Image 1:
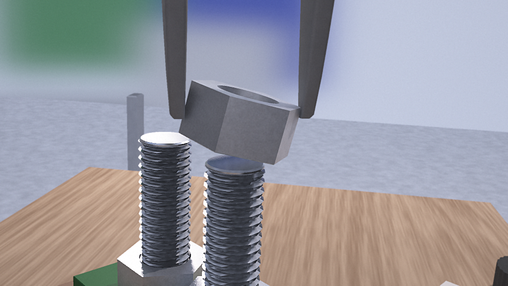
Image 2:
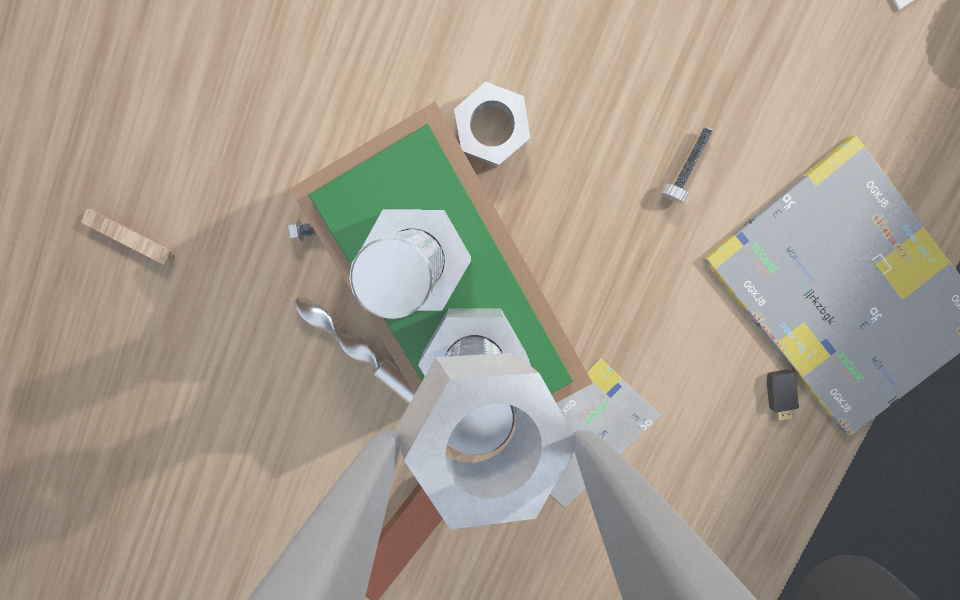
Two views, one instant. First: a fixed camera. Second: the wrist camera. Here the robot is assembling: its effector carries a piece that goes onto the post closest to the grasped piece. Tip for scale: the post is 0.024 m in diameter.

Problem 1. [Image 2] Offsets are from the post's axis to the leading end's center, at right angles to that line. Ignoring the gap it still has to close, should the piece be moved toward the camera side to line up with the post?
No
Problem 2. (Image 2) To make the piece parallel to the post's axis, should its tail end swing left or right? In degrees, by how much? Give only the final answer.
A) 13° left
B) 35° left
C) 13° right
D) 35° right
A
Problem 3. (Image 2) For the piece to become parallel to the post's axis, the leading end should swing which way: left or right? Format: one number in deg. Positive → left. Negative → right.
-13
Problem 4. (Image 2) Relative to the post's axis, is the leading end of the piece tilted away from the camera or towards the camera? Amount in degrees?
0°
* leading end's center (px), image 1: (234, 145)
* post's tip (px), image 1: (235, 162)
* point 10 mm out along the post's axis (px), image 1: (235, 137)
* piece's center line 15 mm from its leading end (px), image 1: (244, 108)
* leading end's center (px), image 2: (475, 421)
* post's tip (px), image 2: (475, 419)
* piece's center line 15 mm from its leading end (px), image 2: (488, 442)
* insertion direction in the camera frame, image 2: [0.00, -0.16, 0.99]
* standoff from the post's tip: 6.3 mm
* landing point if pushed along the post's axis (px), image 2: (475, 413)
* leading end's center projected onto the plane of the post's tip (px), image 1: (233, 160)
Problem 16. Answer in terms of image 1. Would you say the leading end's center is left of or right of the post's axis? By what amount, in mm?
0.5 mm left
